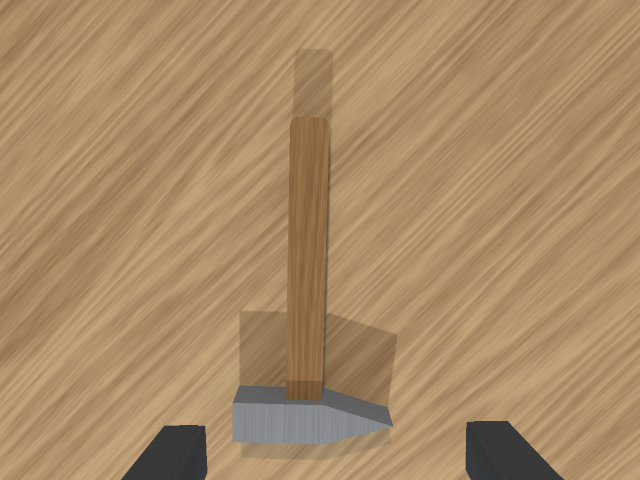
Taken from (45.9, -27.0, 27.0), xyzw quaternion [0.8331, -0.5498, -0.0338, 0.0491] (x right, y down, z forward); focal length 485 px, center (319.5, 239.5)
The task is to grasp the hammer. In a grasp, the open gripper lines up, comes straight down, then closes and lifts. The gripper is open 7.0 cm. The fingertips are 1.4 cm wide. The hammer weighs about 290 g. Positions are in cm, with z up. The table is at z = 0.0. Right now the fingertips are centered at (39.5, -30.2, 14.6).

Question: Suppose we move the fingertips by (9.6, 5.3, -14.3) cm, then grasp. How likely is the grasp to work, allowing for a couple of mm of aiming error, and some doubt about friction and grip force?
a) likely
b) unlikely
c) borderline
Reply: b

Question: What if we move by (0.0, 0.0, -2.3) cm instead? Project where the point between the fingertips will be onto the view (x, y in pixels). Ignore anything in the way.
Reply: (333, 407)

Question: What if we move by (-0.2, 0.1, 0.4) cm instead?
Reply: (328, 461)
